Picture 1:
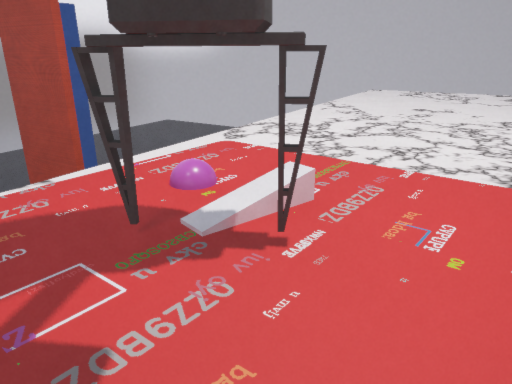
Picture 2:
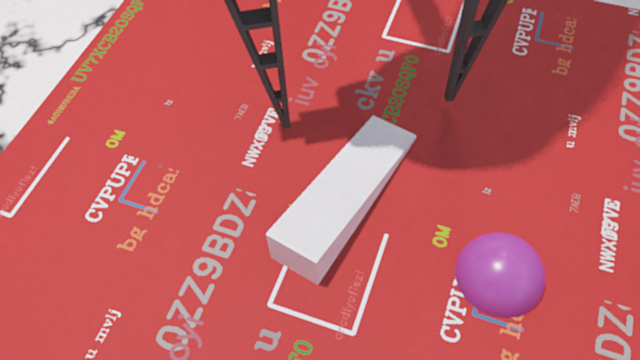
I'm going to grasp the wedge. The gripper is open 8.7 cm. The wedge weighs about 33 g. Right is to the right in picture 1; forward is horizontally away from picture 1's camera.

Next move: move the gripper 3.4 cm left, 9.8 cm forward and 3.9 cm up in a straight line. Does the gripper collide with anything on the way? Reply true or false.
false
